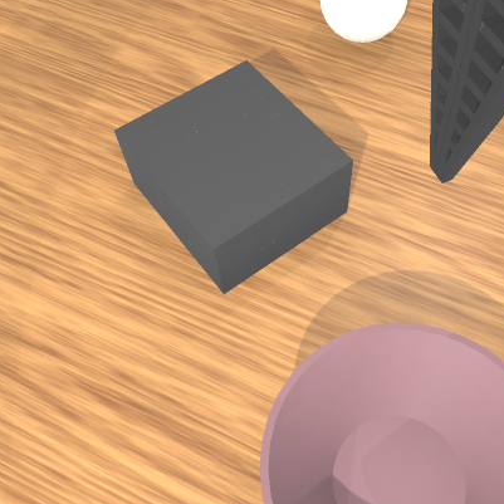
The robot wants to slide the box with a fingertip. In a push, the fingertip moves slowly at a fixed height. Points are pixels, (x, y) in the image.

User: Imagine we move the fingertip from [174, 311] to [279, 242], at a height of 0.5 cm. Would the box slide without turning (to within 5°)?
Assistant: No
